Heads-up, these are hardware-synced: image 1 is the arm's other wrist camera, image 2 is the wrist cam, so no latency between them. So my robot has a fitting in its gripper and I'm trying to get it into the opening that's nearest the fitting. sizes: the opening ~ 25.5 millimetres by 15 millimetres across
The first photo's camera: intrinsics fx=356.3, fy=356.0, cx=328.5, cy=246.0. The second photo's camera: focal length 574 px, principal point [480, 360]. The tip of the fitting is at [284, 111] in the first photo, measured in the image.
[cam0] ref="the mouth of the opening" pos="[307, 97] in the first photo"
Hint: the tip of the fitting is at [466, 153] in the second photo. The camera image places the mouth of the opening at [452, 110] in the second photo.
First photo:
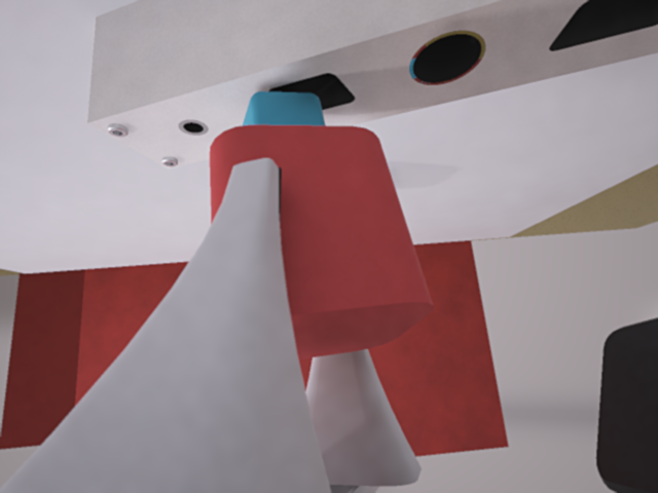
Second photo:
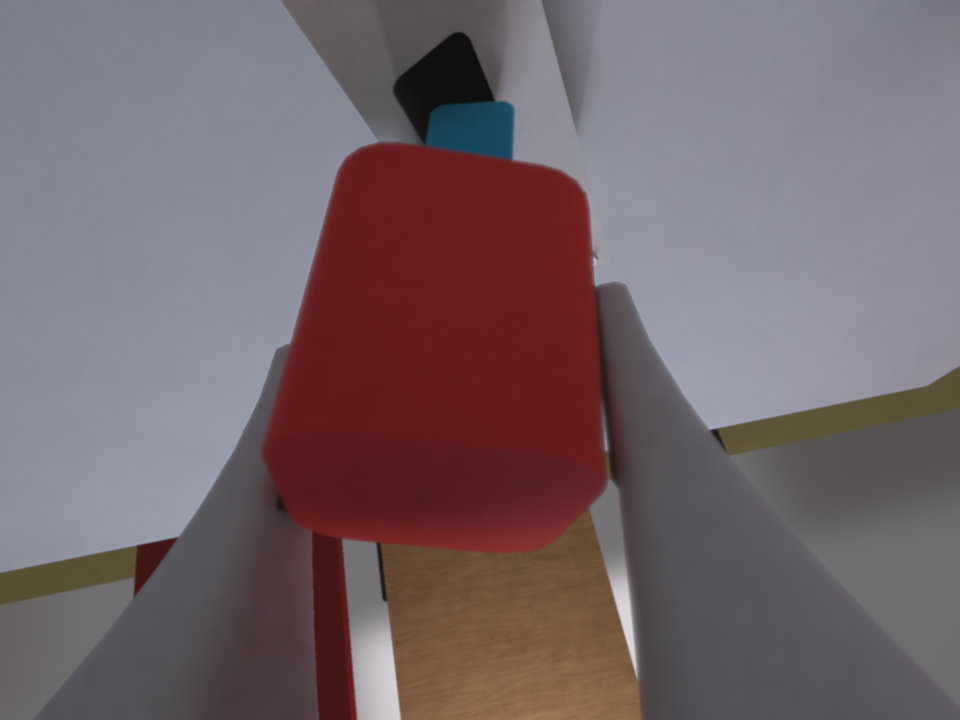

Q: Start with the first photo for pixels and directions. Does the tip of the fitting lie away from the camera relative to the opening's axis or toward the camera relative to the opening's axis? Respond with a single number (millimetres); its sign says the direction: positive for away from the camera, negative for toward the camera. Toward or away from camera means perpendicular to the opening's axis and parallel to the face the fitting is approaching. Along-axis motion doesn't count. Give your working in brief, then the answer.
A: The first photo: tip at [284, 111], opening at [307, 97]
The second photo: tip at [466, 153], opening at [452, 110]
Let g be the gap along the axis, d the offset away from the first photo's camera, and s the offset to the right in the first photo
s ≈ -7.0 mm
In the first photo it looks 3.4 mm out along the axis: 0.81 g + 0.59 d + 0.02 s = 3.4
In the second photo it looks 0.5 mm across the axis (right is positive): 0.99 d + 0.15 s = 0.5
Solving: g = 3.2 mm, d = 1.6 mm
Answer: 1.6
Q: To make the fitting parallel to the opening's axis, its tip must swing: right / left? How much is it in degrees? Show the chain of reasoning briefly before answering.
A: Tip at [284, 111]
50 mm back along its center line: [310, 269]
If it were straight, that would be at [294, 285]
The difference has a component of 17.0 px right
At about 4.2 px/mm, that's 17.0 / 4.2 = 4.0 mm
Its back end leans asin(4.0 / 50) = 5° that way, so its tip points left
Answer: 5° right
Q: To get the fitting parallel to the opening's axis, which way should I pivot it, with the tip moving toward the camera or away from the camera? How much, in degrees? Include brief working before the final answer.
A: If it were straight, the fitting would be seen about 56° from end-on
It's seen about 42° from end-on
Its back end leans 56 - 42 = 14° toward the camera, so its tip points away from the camera
Answer: 14° toward
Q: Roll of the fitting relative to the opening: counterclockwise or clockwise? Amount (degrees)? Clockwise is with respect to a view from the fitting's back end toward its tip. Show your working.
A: Across its tip, its midline runs from [243, 111] to [322, 112]
Matched to the opening, that would run from [248, 126] to [321, 97]
So it's rolled about 29° clockwise
Answer: 29° clockwise
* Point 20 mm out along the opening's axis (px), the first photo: [312, 161]
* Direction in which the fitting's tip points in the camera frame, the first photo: [-0.17, -0.87, 0.45]
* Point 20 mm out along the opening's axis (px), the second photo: [473, 195]
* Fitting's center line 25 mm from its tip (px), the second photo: [455, 256]
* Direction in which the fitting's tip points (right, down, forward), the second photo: [0.05, -0.85, 0.53]
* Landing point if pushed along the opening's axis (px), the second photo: [462, 140]
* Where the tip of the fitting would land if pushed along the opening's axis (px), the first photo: [283, 101]
